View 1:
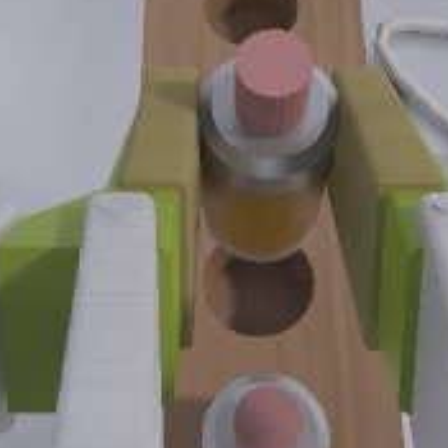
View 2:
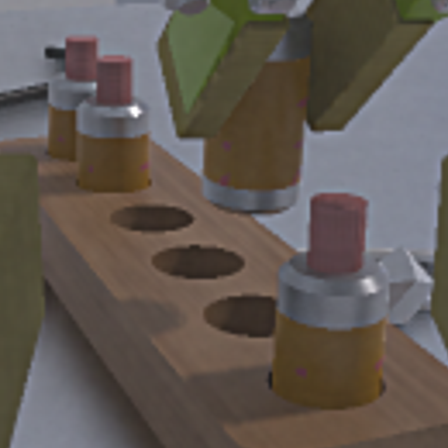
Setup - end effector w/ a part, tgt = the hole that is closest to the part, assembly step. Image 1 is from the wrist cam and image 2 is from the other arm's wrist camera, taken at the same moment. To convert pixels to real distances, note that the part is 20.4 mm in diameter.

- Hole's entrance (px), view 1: (258,281)
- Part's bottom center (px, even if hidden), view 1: (260,210)
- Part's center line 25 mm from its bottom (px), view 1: (265,151)
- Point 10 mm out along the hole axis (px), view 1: (259,263)
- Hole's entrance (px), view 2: (255,315)
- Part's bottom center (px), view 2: (250,202)
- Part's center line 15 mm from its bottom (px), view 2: (254,133)
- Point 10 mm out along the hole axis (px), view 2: (257,271)
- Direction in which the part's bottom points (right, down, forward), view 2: [-0.04, 0.95, 0.31]
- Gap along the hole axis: 23.4 mm
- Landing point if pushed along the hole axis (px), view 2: (245,306)
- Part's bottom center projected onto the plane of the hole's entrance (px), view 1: (257,256)
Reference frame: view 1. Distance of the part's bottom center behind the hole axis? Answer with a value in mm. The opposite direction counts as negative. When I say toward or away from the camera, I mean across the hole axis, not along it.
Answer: 5.1
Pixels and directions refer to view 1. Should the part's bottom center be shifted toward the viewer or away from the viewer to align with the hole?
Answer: Toward
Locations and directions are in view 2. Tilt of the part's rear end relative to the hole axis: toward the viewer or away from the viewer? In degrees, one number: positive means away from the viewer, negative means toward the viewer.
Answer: -1
